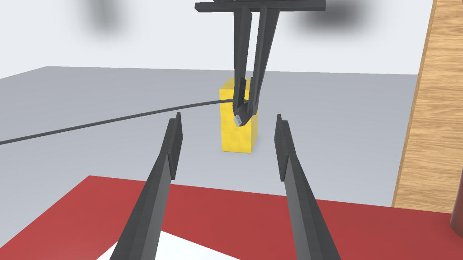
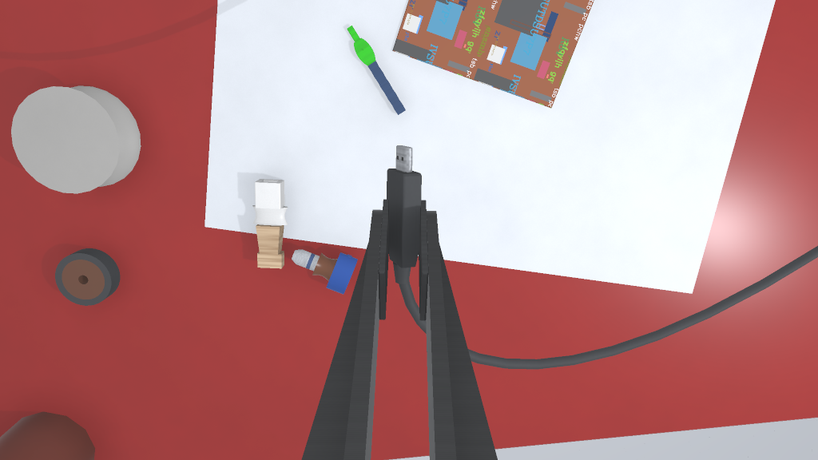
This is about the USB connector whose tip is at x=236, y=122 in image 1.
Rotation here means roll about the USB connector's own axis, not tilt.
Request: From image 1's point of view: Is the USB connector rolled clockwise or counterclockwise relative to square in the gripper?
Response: counterclockwise
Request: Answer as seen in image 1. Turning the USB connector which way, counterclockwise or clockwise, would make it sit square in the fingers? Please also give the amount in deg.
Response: clockwise, 23°
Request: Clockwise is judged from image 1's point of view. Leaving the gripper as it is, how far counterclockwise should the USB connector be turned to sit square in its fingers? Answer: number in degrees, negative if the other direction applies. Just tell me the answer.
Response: -23
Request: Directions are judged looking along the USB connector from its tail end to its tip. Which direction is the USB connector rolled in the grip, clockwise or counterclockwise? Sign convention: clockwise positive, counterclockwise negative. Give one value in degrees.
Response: +23
